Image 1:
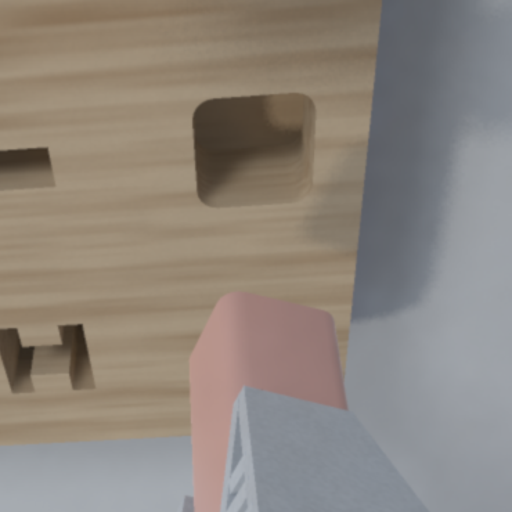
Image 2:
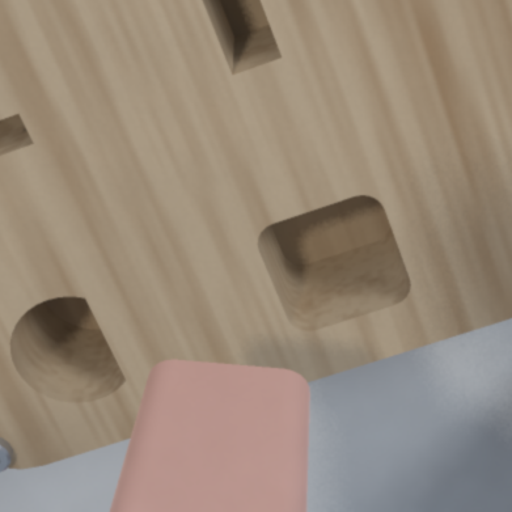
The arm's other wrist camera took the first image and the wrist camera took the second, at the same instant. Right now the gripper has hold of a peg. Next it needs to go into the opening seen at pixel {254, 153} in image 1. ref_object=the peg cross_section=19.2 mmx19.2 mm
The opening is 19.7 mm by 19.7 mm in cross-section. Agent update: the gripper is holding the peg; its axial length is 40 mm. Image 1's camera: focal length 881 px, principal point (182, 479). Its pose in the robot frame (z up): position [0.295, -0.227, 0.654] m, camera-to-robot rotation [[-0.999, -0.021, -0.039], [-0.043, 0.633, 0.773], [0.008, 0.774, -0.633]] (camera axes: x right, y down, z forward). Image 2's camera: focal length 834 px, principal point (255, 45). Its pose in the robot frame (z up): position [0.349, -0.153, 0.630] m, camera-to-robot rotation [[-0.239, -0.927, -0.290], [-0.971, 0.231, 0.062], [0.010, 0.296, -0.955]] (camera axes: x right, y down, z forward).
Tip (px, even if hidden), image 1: (259, 339)
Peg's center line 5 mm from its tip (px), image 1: (261, 363)
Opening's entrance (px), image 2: (334, 265)
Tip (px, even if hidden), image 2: (228, 424)
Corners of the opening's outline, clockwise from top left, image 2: (250, 231), (377, 188), (416, 298), (295, 337)
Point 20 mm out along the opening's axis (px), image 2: (350, 350)
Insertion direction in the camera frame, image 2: [-0.01, -0.30, 0.96]
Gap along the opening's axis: 27 mm
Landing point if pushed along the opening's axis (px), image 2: (231, 293)
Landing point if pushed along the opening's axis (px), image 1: (250, 236)
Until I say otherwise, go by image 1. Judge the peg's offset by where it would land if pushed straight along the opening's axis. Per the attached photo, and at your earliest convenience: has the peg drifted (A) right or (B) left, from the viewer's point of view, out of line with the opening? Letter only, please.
B
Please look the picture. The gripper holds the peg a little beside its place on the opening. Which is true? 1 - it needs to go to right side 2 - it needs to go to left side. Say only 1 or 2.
1
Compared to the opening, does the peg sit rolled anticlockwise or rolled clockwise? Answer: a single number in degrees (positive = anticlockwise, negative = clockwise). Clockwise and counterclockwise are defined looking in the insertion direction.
-22
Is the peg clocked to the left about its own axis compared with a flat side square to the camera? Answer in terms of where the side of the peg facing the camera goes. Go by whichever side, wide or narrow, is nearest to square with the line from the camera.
No
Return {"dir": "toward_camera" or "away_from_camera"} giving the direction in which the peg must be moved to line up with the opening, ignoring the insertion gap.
{"dir": "toward_camera"}
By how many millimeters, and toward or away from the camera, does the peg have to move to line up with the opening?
16 mm toward the camera.
